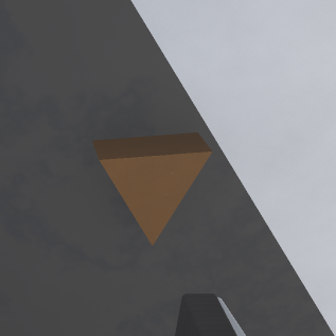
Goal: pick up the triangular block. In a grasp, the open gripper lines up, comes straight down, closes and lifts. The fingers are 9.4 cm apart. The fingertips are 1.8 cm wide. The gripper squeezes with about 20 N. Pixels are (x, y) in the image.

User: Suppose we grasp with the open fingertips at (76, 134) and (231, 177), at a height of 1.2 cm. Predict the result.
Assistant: It's held firmly, and lifts cleanly.
